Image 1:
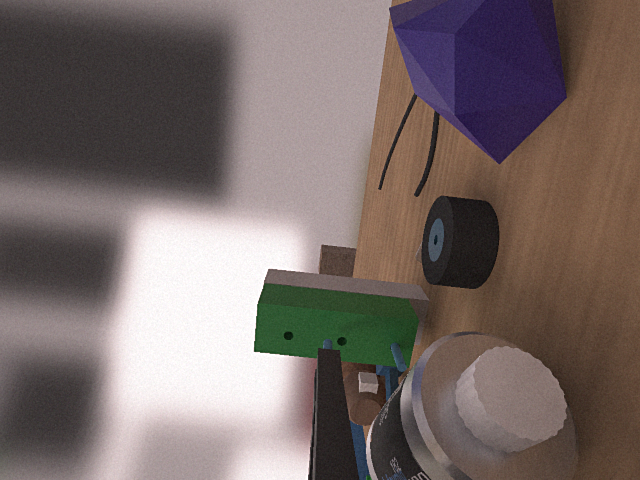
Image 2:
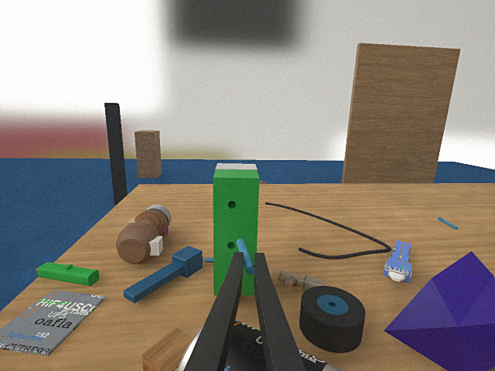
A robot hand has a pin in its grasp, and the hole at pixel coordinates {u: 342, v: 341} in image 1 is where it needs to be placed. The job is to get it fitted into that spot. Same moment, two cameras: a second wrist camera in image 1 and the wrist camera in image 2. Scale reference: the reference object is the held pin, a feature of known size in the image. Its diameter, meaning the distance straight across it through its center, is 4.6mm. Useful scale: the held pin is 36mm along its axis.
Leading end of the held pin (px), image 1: [327, 343]
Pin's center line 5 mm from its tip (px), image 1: [327, 347]
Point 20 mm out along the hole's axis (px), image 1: [344, 363]
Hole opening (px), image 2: [231, 245]
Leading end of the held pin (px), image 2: [239, 242]
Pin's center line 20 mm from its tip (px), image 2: [245, 256]
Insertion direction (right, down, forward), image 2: [-0.04, -0.25, 0.97]
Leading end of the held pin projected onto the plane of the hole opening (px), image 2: [239, 233]
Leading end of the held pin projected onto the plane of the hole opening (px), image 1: [327, 330]

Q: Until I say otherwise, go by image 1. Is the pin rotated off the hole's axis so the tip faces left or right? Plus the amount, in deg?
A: 1 degree right

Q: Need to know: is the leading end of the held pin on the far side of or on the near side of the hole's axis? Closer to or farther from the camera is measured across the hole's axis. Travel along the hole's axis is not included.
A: Near side

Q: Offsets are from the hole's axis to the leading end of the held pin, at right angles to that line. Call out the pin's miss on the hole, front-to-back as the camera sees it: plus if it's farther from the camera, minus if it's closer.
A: -6.9 mm

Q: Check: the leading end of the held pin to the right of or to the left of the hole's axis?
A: Left

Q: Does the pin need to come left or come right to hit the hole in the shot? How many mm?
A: Right, 7.3 mm

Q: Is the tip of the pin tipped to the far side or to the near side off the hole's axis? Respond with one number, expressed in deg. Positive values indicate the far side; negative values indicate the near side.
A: 9

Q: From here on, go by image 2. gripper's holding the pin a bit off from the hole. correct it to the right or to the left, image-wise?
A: to the left

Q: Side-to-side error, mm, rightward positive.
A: 5.4 mm
